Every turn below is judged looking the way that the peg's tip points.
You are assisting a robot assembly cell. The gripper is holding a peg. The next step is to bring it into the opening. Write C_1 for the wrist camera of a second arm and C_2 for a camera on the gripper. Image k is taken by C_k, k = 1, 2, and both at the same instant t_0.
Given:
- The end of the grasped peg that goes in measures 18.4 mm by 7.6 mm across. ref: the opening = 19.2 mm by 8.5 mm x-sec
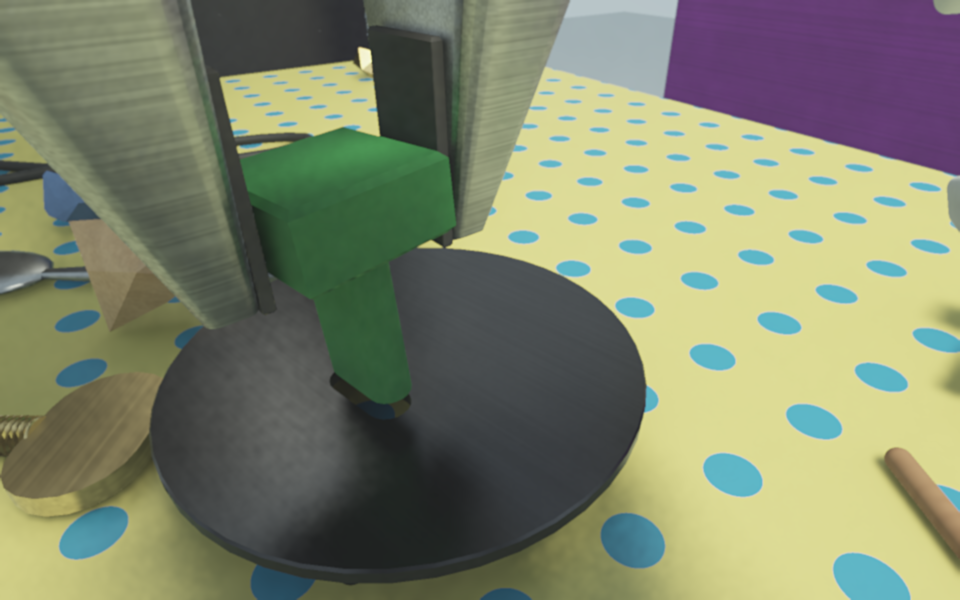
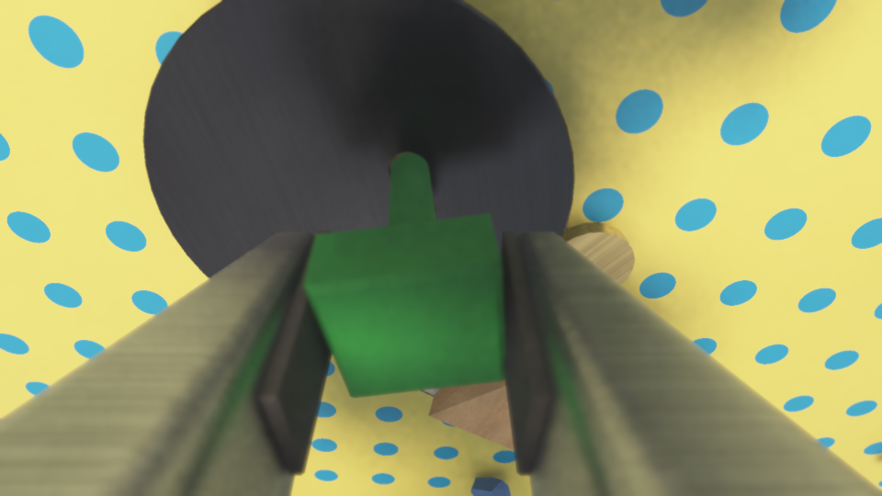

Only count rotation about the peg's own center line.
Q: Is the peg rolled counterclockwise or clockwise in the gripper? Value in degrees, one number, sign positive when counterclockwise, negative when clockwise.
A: +6
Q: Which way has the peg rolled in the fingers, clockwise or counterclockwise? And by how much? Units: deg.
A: 6° counterclockwise
